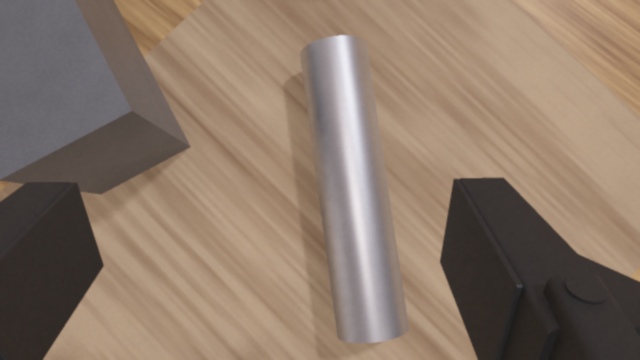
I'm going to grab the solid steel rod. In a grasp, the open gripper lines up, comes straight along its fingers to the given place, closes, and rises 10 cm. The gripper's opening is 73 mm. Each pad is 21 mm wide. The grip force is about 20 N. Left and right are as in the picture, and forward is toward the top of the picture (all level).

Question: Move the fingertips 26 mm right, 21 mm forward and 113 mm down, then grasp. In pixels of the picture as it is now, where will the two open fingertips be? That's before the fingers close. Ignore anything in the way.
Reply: (275, 181) and (429, 179)

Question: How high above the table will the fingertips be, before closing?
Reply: 12 mm

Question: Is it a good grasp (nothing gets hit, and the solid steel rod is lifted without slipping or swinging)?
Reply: Yes
